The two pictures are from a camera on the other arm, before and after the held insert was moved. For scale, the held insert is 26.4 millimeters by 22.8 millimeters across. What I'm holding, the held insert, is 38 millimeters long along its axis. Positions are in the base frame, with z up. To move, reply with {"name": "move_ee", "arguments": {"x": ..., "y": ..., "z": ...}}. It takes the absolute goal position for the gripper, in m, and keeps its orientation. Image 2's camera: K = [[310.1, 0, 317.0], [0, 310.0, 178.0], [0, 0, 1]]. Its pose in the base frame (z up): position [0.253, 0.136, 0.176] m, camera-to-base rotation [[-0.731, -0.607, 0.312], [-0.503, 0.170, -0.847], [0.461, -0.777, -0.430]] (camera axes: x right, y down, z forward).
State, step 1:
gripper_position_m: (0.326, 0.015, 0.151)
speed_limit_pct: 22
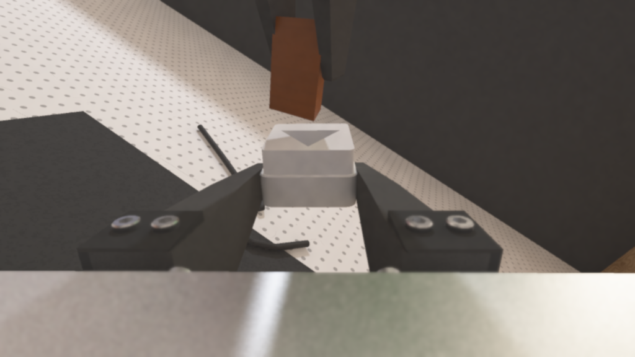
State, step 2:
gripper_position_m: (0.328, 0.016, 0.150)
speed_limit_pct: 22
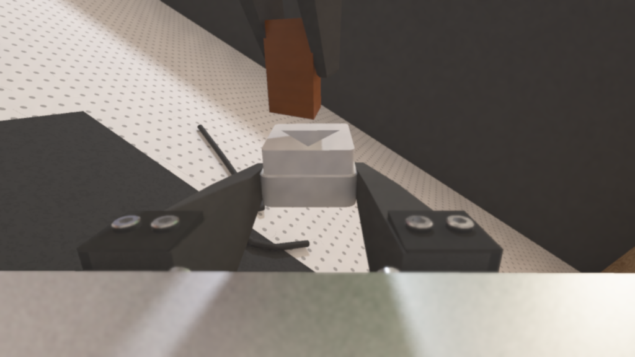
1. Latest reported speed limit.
22%
